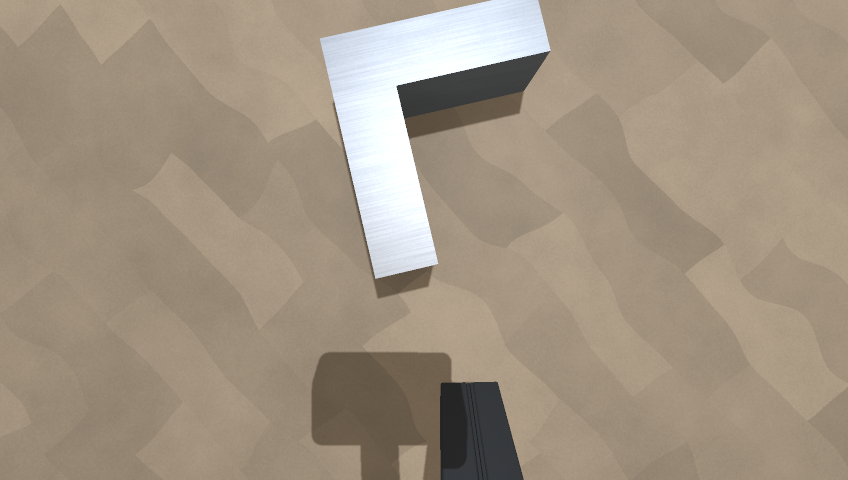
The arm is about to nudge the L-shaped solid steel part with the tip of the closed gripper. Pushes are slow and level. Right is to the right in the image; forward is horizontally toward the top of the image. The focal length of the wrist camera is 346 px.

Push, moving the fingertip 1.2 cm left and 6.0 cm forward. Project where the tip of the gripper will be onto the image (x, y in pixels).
(435, 228)

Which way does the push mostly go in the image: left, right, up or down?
up

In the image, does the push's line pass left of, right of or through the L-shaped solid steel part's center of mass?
Through it

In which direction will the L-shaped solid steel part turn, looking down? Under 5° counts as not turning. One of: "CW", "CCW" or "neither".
neither
